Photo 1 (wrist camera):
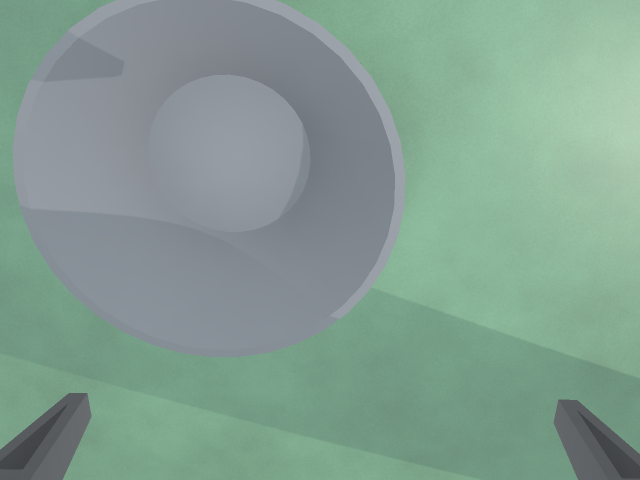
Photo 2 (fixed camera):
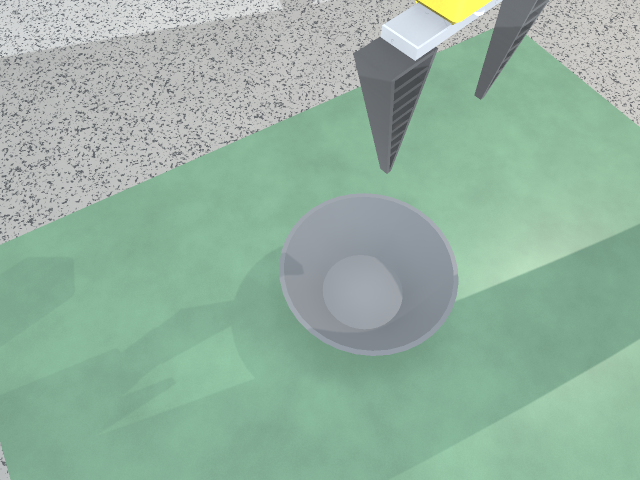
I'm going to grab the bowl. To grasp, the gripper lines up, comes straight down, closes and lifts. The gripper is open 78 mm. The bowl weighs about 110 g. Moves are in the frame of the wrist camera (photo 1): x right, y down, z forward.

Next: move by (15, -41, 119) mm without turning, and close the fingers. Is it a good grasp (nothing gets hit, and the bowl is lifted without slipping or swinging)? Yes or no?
No

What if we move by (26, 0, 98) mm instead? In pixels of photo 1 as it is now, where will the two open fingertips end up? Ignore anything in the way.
(279, 324) and (518, 327)

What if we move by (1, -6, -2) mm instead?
(89, 369) and (563, 375)

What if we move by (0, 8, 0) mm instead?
(89, 451) and (555, 458)

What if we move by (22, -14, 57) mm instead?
(256, 292) and (556, 296)

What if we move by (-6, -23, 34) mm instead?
(121, 259) and (470, 263)

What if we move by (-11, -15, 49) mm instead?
(118, 290) and (433, 294)
